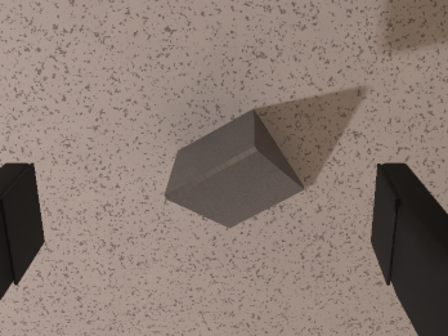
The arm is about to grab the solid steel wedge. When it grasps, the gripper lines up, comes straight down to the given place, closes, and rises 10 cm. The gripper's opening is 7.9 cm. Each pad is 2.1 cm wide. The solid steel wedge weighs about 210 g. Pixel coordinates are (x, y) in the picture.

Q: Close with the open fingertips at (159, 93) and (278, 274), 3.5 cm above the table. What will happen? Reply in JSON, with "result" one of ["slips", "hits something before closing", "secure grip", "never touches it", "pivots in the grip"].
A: {"result": "never touches it"}
